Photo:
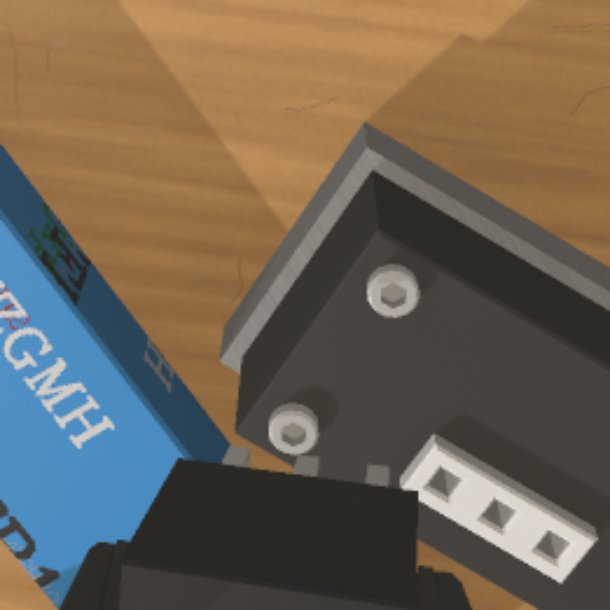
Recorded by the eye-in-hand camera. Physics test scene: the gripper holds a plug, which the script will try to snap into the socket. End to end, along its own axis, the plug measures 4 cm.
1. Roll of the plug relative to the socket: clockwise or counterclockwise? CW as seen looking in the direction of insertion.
counterclockwise

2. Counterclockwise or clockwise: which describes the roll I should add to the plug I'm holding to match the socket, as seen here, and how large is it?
Clockwise, 29°.

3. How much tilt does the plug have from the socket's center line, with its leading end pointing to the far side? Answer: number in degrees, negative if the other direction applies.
18

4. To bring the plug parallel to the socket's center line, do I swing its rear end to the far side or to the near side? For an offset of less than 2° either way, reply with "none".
far side

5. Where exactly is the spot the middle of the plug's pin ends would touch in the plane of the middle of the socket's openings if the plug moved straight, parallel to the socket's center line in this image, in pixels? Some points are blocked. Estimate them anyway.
(308, 405)

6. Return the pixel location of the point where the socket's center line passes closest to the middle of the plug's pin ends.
(514, 585)

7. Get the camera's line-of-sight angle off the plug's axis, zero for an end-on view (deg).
20°

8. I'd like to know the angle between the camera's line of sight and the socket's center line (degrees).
39°

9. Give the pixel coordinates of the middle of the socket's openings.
(499, 516)

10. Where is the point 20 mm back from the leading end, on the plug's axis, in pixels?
(288, 538)

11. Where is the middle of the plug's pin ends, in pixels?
(308, 466)

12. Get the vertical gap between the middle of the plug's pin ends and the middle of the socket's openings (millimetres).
11.6 mm

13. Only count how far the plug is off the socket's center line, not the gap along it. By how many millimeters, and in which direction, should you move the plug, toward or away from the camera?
17.2 mm away from the camera

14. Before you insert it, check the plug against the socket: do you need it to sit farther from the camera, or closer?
Farther

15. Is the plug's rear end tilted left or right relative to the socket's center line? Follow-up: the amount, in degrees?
left, 3°

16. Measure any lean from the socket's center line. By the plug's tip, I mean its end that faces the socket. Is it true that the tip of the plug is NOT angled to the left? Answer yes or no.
yes

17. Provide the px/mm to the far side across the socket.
7.0
